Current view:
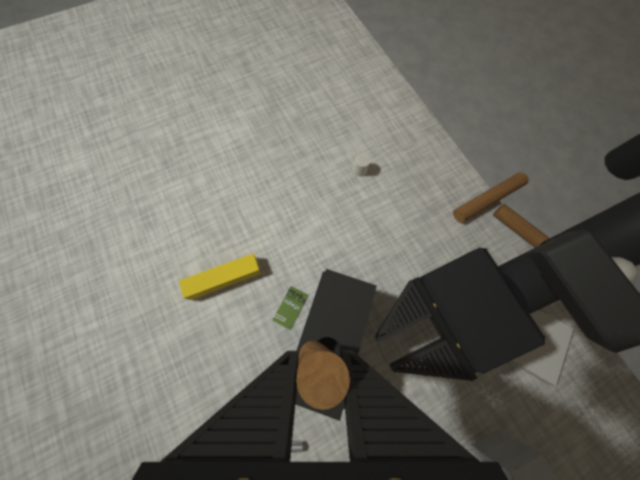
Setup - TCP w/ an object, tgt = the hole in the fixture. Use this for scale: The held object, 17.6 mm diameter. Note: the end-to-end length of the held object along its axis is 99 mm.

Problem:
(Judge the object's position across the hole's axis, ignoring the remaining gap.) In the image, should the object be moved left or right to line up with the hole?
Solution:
Right
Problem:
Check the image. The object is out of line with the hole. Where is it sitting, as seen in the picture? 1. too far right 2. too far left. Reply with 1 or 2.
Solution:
2
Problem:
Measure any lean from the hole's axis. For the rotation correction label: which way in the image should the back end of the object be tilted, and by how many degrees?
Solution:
Left, 2°
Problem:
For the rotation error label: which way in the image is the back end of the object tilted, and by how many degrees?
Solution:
Right, 2°
